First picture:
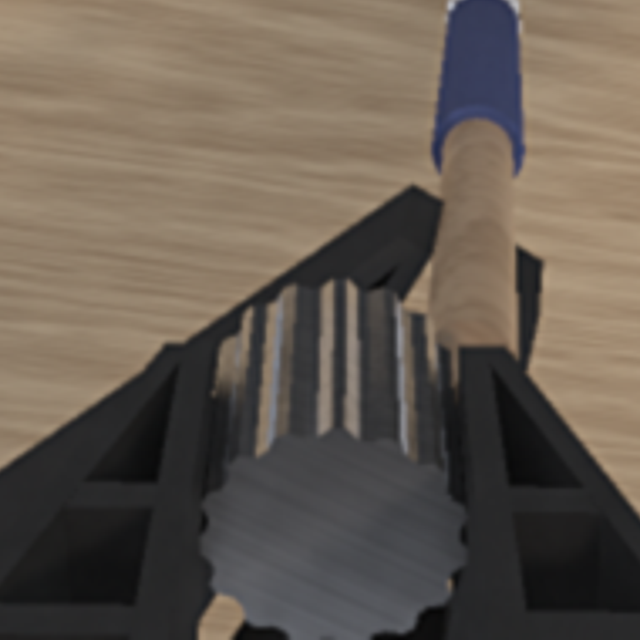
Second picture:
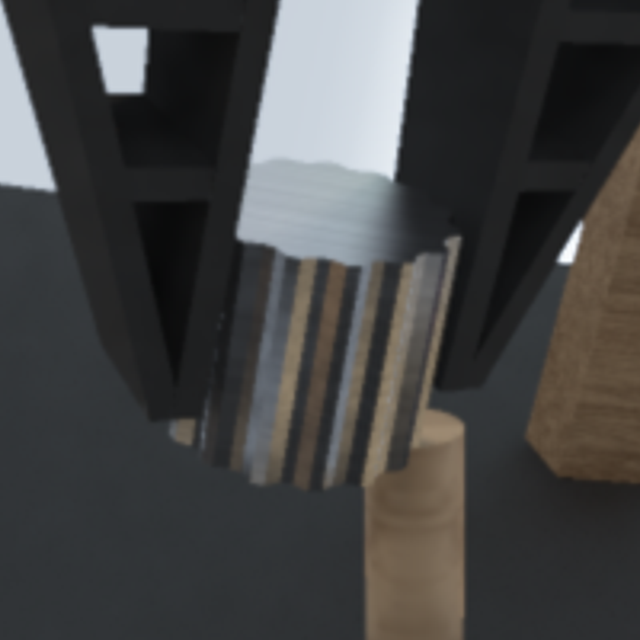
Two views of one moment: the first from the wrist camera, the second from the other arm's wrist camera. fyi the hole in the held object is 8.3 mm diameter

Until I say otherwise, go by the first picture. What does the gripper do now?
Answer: Swing the held object's rear end 6 degrees left and 11 degrees towards the camera, pivoting on its leading end. Move the held object 11 mm right and 2 mm towards the camera. Then guide it straight on.
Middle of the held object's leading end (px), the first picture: (335, 381)
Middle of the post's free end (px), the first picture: (469, 367)
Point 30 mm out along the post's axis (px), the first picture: (461, 582)
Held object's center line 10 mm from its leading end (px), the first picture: (334, 467)
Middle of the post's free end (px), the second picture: (414, 427)
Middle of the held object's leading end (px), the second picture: (291, 419)
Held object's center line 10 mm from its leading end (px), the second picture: (311, 300)
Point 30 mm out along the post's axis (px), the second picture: (413, 53)
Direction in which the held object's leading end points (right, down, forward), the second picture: [-0.18, 0.93, 0.33]
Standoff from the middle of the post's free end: 3 mm
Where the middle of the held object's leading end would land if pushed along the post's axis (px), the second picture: (292, 455)
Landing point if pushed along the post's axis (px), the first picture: (339, 364)

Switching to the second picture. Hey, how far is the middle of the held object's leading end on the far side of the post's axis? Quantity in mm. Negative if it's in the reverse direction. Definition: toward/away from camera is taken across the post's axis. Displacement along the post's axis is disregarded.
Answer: -5

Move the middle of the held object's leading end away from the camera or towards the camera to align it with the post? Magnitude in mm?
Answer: 5 mm away
